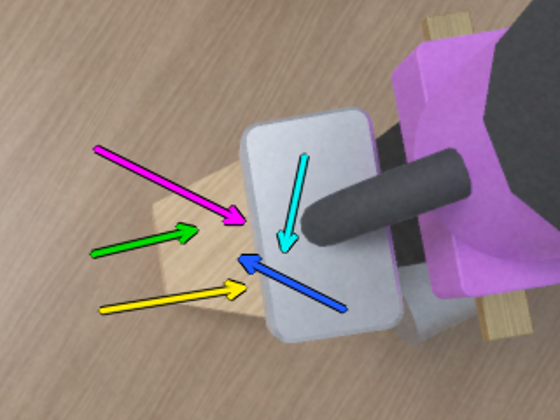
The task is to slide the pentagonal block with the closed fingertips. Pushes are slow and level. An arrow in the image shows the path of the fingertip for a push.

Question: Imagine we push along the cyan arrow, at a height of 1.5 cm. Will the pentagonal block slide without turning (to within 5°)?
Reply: No
